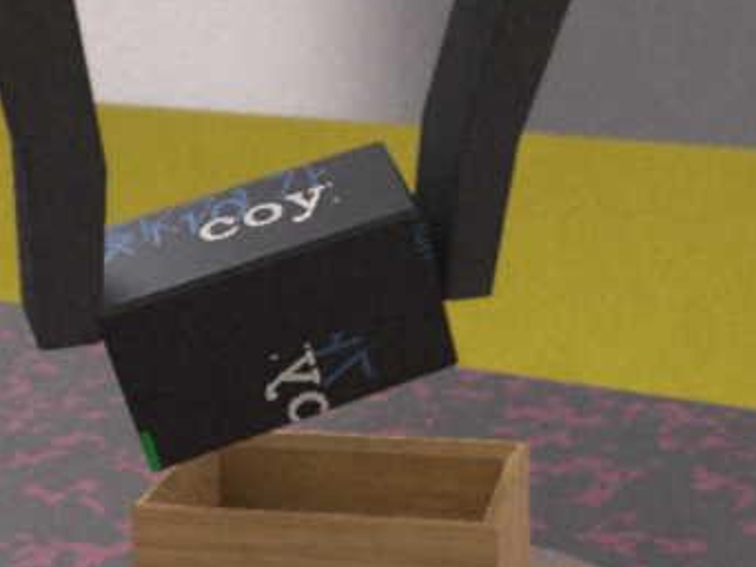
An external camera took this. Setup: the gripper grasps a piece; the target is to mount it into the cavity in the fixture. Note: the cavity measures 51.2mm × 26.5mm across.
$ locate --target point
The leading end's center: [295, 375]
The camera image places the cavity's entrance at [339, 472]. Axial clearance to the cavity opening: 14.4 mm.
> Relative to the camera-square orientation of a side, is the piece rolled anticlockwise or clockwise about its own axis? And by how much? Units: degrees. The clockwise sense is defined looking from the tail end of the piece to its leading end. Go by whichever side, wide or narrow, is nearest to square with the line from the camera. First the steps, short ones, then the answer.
Across its leading end, its midline runs from [151, 426] to [433, 327]
Square to the camera, that would run from [151, 425] to [434, 328]
So it's rolled about 1° anticlockwise
So: 1° anticlockwise
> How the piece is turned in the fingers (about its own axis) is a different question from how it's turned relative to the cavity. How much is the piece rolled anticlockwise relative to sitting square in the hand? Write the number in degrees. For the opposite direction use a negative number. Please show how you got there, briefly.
Across its leading end, its midline runs from [151, 426] to [433, 327]
Square in the fingers, that would run from [155, 438] to [427, 317]
So it's rolled about 8° clockwise
So: -8
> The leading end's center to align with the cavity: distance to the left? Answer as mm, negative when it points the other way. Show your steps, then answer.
Leading end at [295, 375], cavity at [339, 472]
Gap along the axis ≈ 14.4 mm
Pushed straight in, it lands at [298, 458]
Its miss has a component of 41.5 px to the left
Scale that way ≈ 6.11 px/mm
Offset = 41.5 / 6.11 = 6.8 mm
So: -6.8
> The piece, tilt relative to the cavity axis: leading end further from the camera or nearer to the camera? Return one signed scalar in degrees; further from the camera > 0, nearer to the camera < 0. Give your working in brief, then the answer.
If it were straight, the piece would be seen about 71° from end-on
It's seen about 54° from end-on
Its tail end leans 71 - 54 = 17° nearer to the camera, so its leading end points further from the camera
So: 17
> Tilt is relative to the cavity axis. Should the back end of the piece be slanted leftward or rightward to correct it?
It should be slanted rightward.
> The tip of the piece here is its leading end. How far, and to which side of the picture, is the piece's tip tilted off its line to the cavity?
12° to the right
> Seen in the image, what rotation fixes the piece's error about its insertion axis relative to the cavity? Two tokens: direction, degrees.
clockwise 25
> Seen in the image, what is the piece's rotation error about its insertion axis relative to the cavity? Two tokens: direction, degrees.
anticlockwise 25
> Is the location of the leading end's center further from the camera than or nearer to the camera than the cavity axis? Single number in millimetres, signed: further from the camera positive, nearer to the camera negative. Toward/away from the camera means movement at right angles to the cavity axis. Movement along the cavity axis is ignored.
6.9
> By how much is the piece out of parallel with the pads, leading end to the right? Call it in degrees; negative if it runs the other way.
19
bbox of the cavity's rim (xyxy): [159, 434, 507, 516]
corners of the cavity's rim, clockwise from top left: [217, 434], [507, 448], [479, 516], [159, 498]
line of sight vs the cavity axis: 67°
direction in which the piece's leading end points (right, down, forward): [0.17, 0.88, 0.43]
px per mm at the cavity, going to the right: 6.2
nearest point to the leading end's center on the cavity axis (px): [337, 387]
